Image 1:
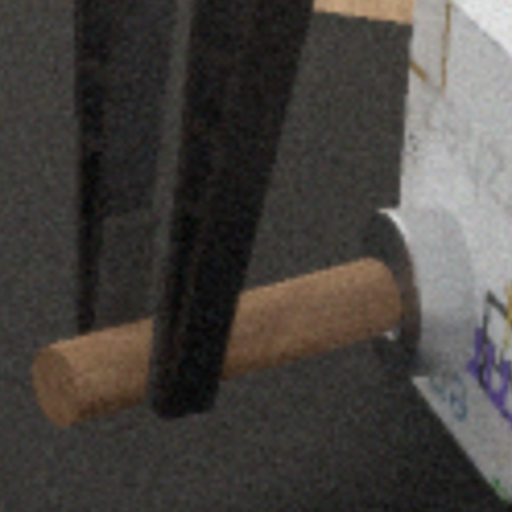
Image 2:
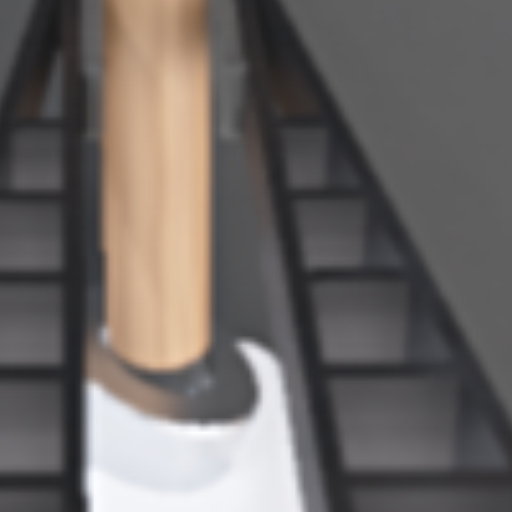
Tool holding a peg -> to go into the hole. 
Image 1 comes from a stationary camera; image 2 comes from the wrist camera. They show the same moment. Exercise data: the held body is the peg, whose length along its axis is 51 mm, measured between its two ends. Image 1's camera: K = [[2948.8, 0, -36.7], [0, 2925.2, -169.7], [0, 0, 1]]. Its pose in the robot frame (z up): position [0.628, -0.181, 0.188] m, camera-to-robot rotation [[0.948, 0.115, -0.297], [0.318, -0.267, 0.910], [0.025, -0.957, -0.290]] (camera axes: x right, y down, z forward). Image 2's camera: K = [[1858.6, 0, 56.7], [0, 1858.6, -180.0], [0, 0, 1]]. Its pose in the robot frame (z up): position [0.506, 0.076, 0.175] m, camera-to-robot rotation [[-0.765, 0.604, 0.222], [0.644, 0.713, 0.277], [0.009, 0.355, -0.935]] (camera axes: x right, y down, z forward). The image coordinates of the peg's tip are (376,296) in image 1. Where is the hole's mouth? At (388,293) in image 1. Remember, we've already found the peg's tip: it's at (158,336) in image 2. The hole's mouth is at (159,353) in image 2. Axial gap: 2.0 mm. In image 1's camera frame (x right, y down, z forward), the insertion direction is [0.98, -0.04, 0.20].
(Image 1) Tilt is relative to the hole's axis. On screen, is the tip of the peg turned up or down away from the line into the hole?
up
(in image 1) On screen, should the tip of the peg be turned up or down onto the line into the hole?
down
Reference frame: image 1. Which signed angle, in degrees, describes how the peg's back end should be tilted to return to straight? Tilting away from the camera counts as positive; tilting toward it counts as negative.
+19°
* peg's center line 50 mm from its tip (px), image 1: (64,384)
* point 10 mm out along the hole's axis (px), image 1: (316,298)
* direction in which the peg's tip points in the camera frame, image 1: [0.84, -0.13, 0.53]
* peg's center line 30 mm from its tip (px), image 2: (154,73)
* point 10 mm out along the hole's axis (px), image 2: (194,274)
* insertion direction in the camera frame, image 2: [-0.33, 0.88, 0.33]
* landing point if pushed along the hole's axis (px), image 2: (151,351)
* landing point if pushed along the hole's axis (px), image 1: (390,295)
